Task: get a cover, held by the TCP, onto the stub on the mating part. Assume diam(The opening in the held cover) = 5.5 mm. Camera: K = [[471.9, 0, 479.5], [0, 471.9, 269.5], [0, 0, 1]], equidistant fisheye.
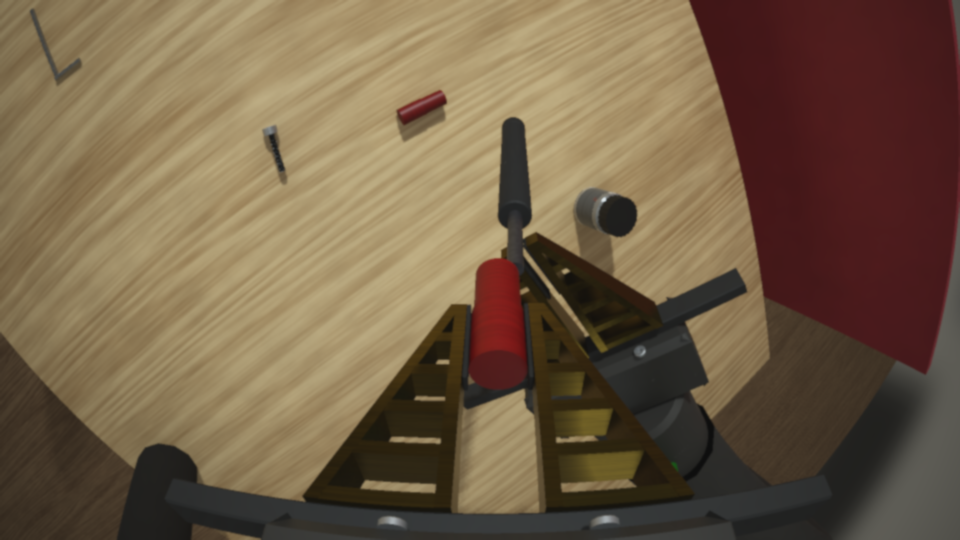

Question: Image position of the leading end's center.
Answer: (497,275)
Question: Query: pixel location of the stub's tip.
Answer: (515,269)
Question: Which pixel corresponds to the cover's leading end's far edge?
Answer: (497,292)
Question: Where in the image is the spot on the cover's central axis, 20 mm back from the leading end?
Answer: (497,319)
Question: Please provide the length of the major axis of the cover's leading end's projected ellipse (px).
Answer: 43
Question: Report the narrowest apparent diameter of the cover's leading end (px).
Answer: 35
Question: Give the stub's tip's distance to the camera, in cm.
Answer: 14.1 cm
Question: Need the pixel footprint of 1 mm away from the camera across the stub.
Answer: 2.7
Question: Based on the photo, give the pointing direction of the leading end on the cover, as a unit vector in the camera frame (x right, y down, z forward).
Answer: [0.02, -0.58, 0.81]
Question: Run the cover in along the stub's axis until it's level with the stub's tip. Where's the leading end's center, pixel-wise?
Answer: (497,272)
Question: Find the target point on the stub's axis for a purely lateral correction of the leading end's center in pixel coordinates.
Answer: (515,272)
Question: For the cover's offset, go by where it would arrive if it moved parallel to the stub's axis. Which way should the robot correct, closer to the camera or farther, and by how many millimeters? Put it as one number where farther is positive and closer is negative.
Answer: -1.2 mm
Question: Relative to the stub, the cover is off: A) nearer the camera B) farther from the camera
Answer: B
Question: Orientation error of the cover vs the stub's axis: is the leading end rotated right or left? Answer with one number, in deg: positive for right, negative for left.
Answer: -2.0
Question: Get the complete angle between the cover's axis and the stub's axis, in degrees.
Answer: 2.0
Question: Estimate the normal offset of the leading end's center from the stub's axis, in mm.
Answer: 5.5
